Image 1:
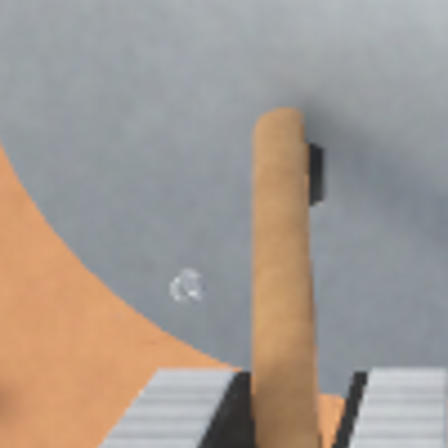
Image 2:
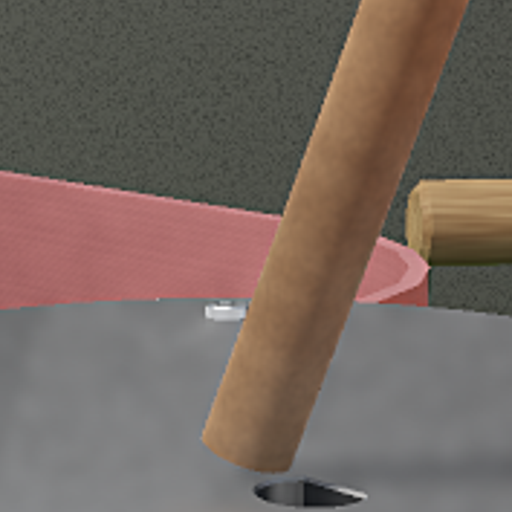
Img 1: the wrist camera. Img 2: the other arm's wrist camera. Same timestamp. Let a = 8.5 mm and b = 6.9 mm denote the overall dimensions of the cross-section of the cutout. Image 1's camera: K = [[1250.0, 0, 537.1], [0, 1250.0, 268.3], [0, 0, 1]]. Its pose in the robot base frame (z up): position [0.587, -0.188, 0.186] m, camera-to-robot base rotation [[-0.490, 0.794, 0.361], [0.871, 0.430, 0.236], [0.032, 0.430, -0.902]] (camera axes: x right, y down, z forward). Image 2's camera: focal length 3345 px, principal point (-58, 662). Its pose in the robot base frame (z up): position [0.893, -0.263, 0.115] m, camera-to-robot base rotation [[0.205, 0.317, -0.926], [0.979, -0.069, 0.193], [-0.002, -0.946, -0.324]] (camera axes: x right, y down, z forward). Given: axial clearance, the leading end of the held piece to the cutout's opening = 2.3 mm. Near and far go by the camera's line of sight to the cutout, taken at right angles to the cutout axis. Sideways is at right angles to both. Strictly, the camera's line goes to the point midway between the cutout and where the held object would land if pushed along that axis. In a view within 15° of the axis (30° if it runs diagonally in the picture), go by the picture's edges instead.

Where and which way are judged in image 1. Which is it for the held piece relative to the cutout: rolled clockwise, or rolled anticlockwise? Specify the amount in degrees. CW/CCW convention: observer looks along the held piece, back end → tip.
2 deg anticlockwise

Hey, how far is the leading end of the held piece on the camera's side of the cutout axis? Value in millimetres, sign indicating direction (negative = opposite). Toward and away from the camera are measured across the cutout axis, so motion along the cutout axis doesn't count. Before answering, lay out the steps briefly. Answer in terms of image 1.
Image 1: tip at (286, 134), cutout at (301, 175)
Image 2: tip at (246, 450), cutout at (310, 491)
Let g be the gap along the axis, d the offset away from image 1's camera, and s the offset to the right in image 1
s ≈ -3.5 mm
In image 1 it looks -4.0 mm out along the axis: 0.39 g + 0.92 d + 0.03 s = -4.0
In image 2 it looks 3.1 mm out along the axis: 0.96 g - 0.25 d + 0.1 s = 3.1
Solving: g = 2.2 mm, d = -5.2 mm
Answer: 5.2

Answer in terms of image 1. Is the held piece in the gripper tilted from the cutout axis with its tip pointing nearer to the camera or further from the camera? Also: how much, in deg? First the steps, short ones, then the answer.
Tip at (286, 134)
30 mm back along its center line: (291, 307)
If it were straight, that would be at (240, 235)
The difference has a component of 54.8 px further from the camera
At about 8.9 px/mm, that's 54.8 / 8.9 = 6.2 mm
Its back end leans asin(6.2 / 30) = 12° that way, so its tip points nearer to the camera
Answer: 12 deg nearer

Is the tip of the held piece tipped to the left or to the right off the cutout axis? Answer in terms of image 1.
left
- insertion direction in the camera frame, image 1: [-0.03, -0.43, 0.90]
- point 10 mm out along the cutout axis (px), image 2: (314, 369)
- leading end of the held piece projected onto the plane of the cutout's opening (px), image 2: (245, 478)
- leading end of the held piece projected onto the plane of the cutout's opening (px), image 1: (288, 127)

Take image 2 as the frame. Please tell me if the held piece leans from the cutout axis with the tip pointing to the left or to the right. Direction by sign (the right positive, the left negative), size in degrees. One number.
-18

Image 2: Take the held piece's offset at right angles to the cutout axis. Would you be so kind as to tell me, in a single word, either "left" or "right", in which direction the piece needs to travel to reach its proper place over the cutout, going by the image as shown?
right

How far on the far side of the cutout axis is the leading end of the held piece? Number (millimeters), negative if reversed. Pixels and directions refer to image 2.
3.5

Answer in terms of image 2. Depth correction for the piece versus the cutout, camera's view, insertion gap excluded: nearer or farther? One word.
nearer
